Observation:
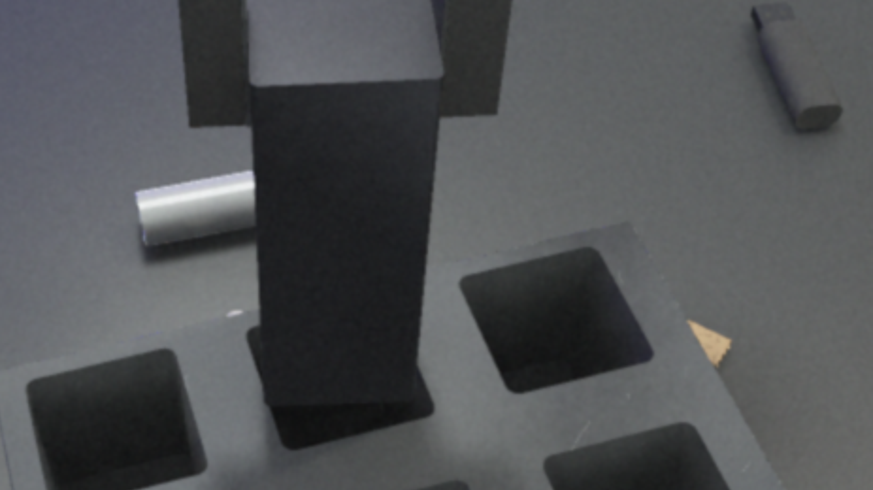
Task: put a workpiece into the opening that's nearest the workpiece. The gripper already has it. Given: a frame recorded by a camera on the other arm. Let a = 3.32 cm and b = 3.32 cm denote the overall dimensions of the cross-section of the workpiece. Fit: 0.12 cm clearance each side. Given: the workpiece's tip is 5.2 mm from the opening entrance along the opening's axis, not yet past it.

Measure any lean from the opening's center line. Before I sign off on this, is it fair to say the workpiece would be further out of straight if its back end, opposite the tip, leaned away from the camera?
Yes
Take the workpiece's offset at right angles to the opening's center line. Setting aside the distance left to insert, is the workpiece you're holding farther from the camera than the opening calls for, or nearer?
Farther
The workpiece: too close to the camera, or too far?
Too far
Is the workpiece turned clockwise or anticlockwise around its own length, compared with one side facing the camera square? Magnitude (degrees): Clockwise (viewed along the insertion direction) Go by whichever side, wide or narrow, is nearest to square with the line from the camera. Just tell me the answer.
anticlockwise, 4°
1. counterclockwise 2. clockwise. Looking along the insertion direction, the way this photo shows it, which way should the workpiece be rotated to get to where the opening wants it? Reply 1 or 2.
1
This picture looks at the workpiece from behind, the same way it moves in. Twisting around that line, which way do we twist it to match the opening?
Counterclockwise.
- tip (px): (334, 347)
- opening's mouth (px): (338, 370)
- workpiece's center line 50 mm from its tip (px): (337, 180)
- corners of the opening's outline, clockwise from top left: (242, 328), (388, 294), (438, 414), (284, 453)
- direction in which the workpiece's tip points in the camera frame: [0.04, 0.65, 0.76]
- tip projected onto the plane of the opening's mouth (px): (334, 360)
